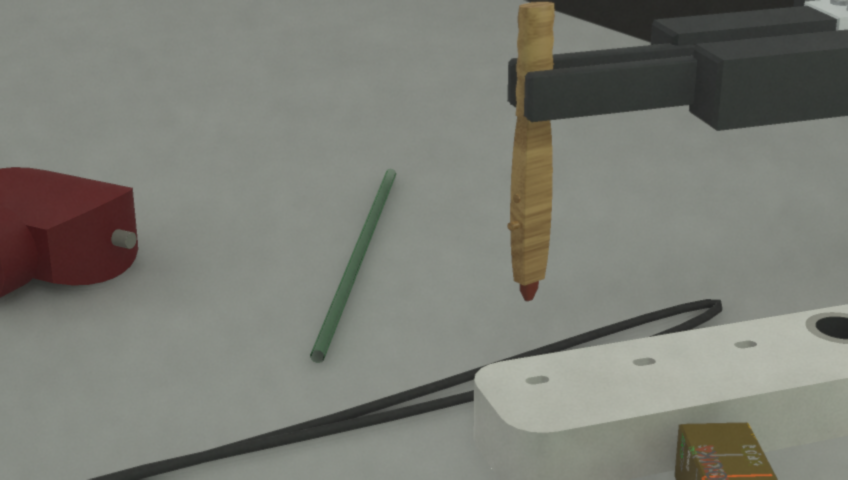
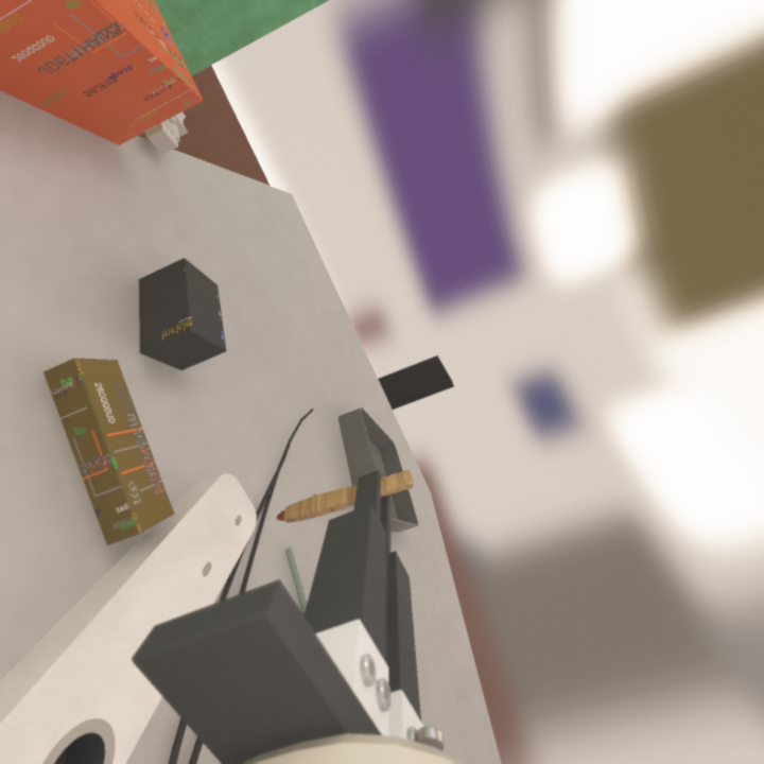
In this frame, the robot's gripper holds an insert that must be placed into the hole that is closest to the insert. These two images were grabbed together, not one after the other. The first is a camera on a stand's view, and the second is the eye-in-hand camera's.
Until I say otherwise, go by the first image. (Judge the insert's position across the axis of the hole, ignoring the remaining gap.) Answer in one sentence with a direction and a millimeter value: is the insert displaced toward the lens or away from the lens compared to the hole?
It is displaced 5.8 mm away from the lens.

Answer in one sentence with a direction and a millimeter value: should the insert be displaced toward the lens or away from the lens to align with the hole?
It should be displaced 5.8 mm toward the lens.

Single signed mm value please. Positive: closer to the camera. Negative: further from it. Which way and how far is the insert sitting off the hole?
-5.8

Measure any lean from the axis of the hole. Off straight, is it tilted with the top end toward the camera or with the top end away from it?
Top away

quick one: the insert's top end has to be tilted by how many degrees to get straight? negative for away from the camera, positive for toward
+2.8°

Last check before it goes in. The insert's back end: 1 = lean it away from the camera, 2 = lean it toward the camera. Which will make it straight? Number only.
2

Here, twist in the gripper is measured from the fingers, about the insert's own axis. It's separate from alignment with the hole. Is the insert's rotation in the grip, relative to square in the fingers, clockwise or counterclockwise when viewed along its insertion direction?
Counterclockwise

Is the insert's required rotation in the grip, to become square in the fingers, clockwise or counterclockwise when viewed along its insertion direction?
Clockwise

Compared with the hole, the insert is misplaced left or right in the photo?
Left

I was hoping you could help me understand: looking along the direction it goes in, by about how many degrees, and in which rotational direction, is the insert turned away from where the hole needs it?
20.5° counterclockwise

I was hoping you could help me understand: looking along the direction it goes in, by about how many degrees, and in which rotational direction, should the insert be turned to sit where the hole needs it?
20.5° clockwise

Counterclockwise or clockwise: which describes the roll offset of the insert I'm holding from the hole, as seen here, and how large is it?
Counterclockwise, 20.5°.
